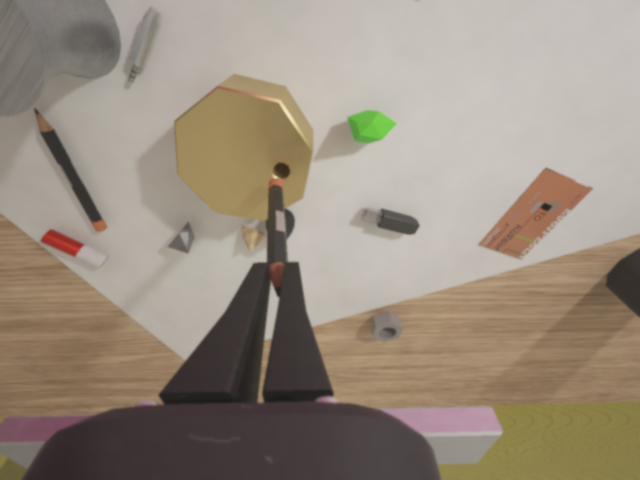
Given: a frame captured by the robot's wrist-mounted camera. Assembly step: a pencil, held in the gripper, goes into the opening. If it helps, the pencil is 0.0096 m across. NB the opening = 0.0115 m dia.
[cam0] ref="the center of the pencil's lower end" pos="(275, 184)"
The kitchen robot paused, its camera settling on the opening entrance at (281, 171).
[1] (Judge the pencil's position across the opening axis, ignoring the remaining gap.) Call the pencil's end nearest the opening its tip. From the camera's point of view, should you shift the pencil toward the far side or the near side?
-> The near side
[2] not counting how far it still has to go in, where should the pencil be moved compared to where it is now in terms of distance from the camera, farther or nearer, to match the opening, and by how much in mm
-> nearer, 5.3 mm
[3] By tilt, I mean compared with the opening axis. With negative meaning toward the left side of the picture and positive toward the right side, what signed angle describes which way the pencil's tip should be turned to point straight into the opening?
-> +5°
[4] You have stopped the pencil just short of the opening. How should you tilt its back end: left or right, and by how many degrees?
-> Left, 5°
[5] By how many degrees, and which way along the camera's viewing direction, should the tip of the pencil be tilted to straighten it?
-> 5° toward the camera
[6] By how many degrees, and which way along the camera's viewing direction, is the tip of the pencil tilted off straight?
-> 5° away from the camera
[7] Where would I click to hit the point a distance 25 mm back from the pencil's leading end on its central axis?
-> (276, 201)
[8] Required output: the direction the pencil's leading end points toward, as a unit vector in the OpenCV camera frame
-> [-0.13, -0.55, 0.82]
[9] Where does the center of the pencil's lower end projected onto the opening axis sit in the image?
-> (280, 177)
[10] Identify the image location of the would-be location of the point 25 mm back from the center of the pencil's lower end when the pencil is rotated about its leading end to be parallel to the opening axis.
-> (271, 203)
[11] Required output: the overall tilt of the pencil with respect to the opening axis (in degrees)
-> 7
